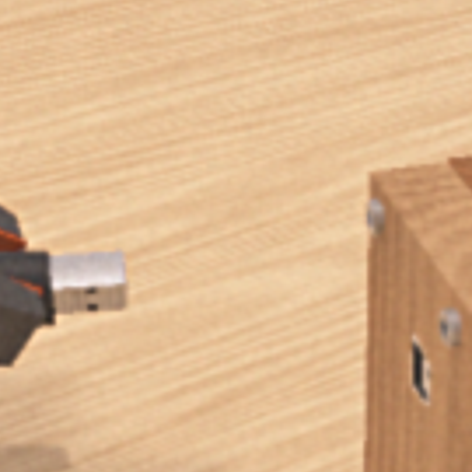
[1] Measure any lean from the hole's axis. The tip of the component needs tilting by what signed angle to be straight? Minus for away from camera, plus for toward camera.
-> -10°
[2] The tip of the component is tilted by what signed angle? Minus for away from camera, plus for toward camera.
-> +10°
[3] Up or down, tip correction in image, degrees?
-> Up 4°
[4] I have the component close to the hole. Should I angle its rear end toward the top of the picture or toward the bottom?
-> Bottom
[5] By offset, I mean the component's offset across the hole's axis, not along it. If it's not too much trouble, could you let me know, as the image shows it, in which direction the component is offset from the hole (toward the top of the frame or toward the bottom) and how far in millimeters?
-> Toward the top of the frame, 20.9 mm
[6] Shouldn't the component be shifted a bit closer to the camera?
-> Yes
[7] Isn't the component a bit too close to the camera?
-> No
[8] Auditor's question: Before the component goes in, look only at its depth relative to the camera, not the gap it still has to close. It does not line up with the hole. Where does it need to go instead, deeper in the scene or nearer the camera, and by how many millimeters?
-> Nearer the camera, 33.0 mm
